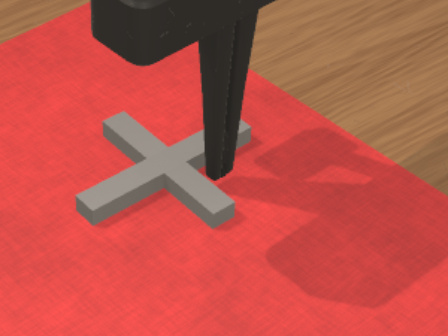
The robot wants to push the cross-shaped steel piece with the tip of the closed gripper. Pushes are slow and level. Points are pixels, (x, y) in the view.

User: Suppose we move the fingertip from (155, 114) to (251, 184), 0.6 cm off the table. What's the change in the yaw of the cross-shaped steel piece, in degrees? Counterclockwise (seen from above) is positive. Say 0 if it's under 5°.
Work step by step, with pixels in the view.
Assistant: In the view, it goes mostly right.
The center of mass is at (166, 167).
The push's line passes above the center of mass.
Pushing right, above the center of mass, turns it clockwise.
Answer: -44
